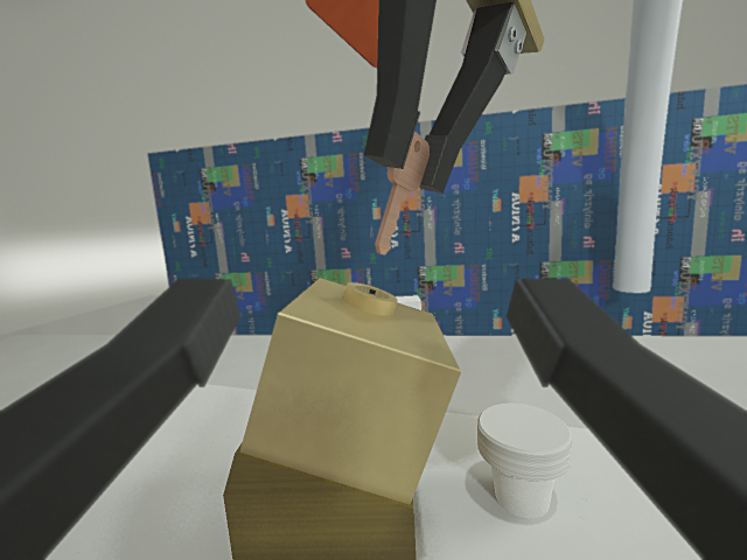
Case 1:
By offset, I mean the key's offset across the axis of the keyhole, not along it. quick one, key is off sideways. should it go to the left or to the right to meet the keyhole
to the right
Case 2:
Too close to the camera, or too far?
Too close.
